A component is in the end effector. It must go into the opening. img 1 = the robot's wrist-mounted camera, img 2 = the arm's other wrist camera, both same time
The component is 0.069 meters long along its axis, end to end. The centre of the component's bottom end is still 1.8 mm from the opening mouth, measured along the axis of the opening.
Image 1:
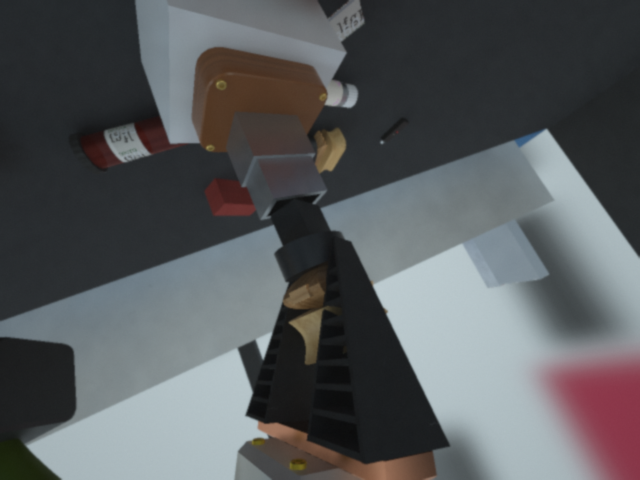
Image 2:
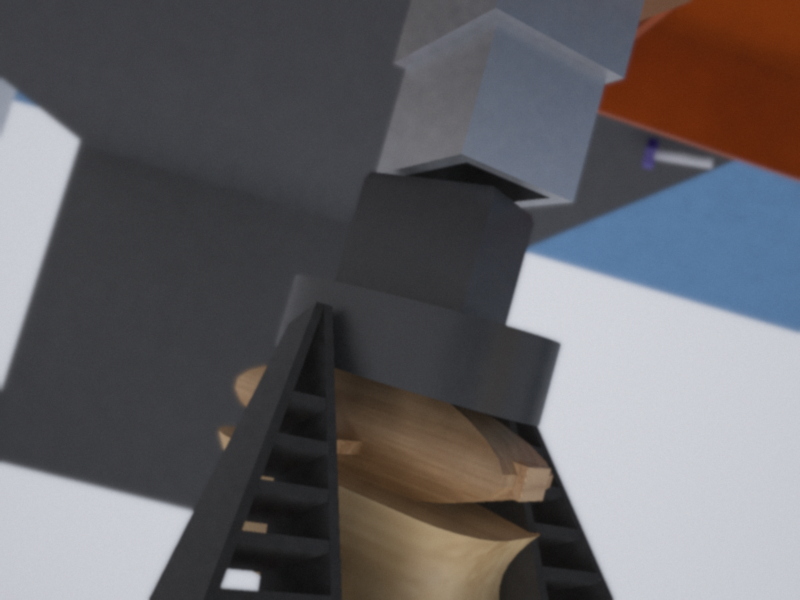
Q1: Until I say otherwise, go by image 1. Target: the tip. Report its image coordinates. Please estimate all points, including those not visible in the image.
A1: (295, 209)
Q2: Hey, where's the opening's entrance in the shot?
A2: (293, 205)
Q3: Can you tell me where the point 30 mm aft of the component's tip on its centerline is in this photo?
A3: (318, 260)
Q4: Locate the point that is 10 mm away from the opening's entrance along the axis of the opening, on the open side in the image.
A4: (301, 221)
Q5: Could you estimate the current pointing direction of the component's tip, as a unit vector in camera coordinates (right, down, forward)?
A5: [-0.41, -0.89, 0.19]
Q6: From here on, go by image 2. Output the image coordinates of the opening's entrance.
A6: (467, 187)
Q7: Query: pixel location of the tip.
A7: (450, 193)
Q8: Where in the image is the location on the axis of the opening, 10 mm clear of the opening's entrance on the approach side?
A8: (452, 241)
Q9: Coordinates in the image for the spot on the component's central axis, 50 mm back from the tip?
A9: (373, 469)
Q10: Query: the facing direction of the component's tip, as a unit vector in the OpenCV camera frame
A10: [0.27, -0.96, 0.06]
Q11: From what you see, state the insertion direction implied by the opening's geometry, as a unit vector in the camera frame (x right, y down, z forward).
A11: [0.27, -0.96, 0.07]
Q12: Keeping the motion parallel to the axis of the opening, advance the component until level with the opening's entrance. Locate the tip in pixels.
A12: (453, 183)
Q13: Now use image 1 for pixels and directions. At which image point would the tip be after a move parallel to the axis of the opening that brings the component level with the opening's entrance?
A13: (294, 206)
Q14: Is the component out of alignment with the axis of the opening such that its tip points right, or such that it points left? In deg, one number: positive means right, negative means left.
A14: -1
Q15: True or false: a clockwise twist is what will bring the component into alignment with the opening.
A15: False
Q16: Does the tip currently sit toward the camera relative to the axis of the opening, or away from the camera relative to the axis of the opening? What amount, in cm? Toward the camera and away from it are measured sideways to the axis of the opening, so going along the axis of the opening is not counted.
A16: away, 0.25 cm
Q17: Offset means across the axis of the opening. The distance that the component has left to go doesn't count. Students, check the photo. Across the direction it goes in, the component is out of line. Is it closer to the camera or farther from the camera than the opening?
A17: Farther
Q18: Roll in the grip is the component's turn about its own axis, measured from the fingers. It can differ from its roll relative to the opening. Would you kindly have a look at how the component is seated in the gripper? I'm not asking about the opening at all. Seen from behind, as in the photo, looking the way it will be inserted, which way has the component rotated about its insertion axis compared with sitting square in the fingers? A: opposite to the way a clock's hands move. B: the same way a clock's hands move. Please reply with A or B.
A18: B
